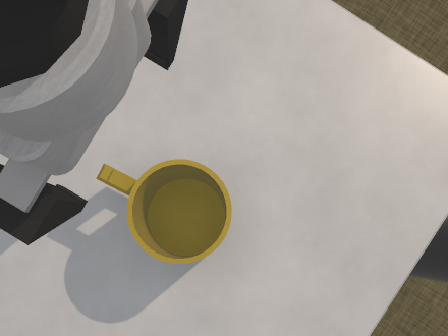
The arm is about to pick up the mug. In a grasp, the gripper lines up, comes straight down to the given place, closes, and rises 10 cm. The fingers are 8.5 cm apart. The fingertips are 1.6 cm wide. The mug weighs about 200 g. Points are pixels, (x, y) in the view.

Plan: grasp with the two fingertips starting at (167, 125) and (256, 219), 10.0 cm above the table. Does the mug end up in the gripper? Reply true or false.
false
